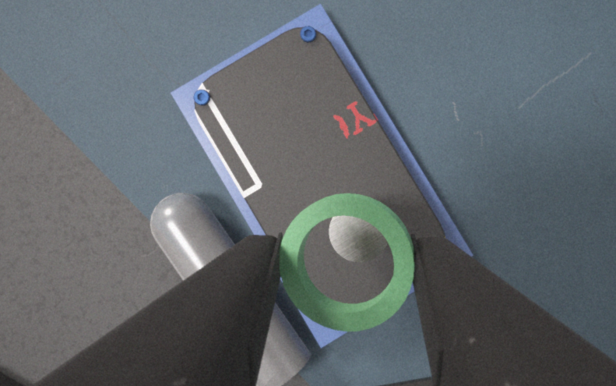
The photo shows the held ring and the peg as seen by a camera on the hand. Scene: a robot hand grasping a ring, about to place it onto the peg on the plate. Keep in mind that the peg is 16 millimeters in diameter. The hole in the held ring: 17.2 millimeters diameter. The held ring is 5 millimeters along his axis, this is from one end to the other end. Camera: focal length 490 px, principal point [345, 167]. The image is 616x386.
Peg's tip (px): [359, 231]
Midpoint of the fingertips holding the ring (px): [346, 248]

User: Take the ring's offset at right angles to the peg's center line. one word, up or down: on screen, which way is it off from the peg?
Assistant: down

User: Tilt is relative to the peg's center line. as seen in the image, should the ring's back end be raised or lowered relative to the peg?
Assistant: it should be raised.

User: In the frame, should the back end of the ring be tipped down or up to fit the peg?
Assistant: up

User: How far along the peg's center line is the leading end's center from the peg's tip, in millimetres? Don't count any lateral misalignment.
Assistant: Hard to tell from nearly end-on: roughly 27 to 41 mm. A look from the side would settle it.
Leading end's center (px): [349, 258]
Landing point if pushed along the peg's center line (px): [348, 236]
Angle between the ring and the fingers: 20°

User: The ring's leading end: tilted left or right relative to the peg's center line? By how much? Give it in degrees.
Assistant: Right, 10°
